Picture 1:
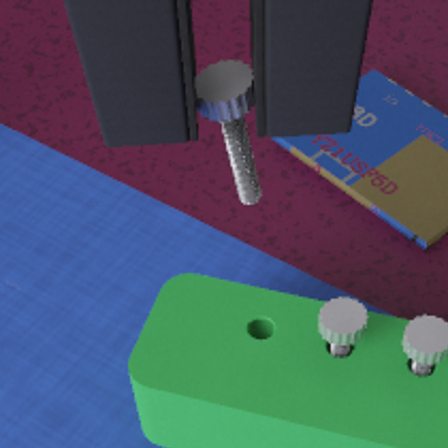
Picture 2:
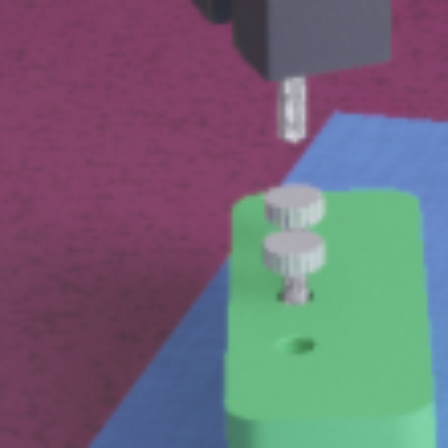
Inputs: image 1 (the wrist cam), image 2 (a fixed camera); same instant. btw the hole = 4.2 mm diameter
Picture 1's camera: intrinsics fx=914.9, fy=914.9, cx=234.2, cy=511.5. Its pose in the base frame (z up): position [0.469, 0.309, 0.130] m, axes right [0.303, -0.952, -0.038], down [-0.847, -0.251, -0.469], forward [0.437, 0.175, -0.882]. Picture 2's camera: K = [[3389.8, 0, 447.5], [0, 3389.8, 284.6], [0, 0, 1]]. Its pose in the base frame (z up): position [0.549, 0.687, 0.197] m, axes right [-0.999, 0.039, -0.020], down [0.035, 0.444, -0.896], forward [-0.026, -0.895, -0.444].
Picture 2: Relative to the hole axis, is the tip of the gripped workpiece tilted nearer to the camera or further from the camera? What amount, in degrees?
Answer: Further, 9°
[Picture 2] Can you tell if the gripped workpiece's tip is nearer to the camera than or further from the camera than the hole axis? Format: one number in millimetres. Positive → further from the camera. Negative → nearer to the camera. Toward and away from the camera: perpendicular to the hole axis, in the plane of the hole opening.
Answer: -0.9
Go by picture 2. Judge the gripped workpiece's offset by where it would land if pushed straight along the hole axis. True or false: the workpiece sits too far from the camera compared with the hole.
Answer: False
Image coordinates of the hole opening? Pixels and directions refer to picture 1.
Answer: (261, 328)
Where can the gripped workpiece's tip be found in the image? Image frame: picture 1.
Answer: (250, 197)
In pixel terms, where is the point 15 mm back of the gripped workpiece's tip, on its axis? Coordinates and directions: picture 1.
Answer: (227, 100)
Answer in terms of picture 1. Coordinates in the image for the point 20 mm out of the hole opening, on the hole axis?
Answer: (259, 234)
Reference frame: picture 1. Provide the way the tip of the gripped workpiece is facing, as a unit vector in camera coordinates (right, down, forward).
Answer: [0.20, 0.45, 0.87]
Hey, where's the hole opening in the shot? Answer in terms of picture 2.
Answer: (295, 345)
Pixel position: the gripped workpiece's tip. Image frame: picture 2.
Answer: (291, 134)
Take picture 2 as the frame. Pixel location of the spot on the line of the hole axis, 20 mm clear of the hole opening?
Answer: (288, 188)
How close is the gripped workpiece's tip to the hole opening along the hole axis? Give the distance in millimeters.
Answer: 27.0 mm
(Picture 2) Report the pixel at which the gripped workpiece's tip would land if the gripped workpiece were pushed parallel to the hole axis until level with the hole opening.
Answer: (300, 348)
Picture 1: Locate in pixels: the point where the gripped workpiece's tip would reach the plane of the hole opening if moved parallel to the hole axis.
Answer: (254, 330)
